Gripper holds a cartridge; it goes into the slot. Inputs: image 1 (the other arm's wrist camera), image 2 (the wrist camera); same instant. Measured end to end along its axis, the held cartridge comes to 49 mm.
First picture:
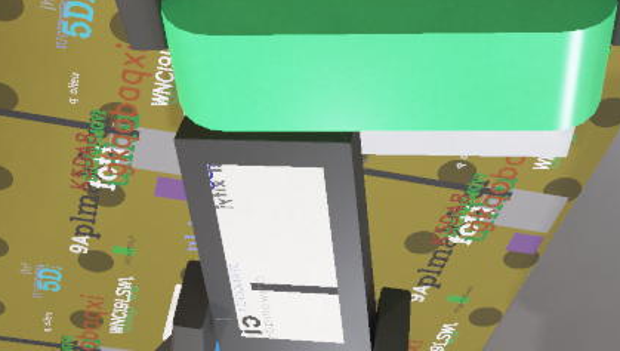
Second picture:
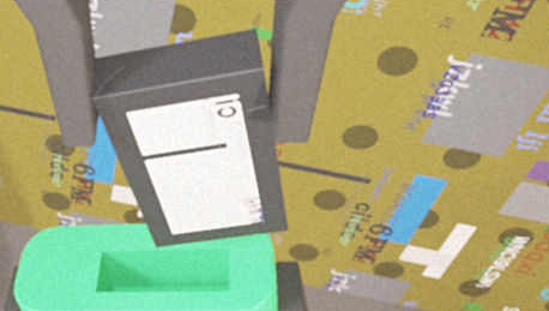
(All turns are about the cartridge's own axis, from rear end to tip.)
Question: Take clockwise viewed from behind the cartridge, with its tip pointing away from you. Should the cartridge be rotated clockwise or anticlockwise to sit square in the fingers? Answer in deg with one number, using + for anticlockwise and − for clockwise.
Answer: -3

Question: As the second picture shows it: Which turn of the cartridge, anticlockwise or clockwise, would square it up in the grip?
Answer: clockwise

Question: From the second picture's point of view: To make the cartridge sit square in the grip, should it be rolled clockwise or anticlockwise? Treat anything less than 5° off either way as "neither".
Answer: neither
